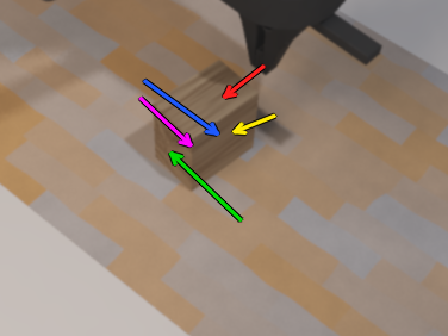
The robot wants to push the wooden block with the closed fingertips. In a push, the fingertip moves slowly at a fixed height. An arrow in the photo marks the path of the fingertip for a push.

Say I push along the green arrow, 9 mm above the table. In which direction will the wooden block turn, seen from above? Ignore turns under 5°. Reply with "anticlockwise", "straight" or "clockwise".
clockwise
